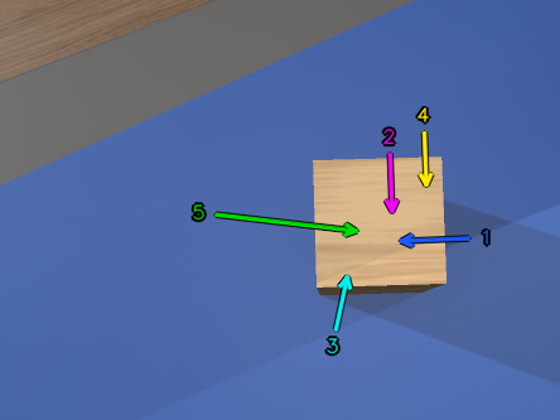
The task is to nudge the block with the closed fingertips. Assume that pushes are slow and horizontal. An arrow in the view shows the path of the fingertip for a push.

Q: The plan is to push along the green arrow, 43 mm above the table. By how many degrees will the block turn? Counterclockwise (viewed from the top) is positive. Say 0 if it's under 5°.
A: 0
